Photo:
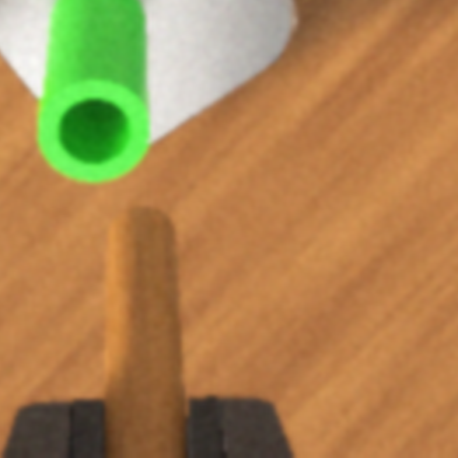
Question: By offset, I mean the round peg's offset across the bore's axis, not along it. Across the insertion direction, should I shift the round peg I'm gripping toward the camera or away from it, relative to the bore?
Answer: I should shift it away from the camera.
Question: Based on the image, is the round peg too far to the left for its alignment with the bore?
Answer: No
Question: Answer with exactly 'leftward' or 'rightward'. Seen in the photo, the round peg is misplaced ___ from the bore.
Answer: rightward
